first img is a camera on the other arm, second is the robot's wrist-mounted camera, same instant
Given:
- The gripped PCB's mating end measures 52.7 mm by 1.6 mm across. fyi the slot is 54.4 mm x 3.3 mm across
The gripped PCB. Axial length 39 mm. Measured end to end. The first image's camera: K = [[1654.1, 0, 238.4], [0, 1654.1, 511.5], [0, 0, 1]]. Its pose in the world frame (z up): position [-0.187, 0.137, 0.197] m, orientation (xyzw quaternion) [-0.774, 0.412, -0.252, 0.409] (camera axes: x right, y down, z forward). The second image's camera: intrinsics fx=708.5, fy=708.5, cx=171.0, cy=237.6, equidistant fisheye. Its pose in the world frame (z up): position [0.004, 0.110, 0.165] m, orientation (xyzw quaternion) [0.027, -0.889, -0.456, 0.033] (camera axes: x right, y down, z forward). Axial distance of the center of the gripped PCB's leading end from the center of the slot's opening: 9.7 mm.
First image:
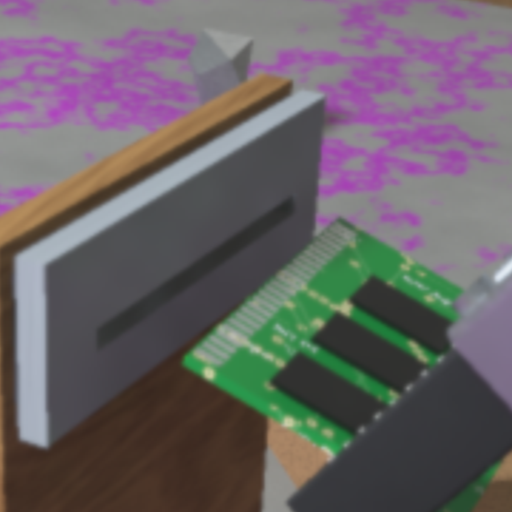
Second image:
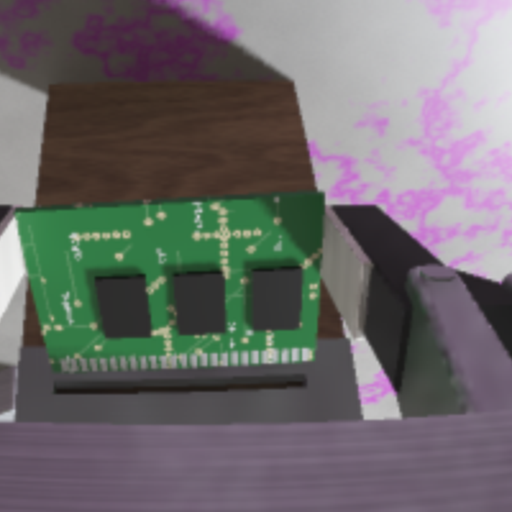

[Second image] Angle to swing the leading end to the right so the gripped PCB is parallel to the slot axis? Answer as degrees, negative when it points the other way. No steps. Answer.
-6
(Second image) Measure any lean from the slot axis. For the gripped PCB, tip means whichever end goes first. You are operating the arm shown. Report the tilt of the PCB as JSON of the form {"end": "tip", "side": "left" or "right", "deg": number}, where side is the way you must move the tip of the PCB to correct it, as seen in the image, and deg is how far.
{"end": "tip", "side": "left", "deg": 6}
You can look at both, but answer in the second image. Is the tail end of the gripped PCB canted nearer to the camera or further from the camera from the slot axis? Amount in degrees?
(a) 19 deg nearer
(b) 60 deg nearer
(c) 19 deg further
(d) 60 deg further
c
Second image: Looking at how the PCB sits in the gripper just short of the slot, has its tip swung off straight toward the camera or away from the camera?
Its tip has swung 19° toward the camera.
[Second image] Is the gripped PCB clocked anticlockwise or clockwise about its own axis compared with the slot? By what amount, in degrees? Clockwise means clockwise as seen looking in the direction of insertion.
2 deg clockwise
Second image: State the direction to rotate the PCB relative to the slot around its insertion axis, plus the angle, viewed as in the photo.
counterclockwise, 2°
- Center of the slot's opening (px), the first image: (205, 265)
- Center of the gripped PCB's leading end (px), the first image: (267, 283)
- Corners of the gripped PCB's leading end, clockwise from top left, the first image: (189, 351), (336, 217), (332, 226), (184, 362)
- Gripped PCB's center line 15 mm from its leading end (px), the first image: (363, 340)
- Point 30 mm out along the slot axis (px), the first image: (406, 320)
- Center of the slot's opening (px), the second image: (180, 385)
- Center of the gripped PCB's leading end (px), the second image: (182, 366)
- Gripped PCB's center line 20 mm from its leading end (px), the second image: (175, 289)
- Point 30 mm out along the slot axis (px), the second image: (184, 316)
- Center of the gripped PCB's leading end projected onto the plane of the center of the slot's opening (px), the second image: (181, 385)
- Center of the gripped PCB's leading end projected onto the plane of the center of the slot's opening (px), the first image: (204, 265)
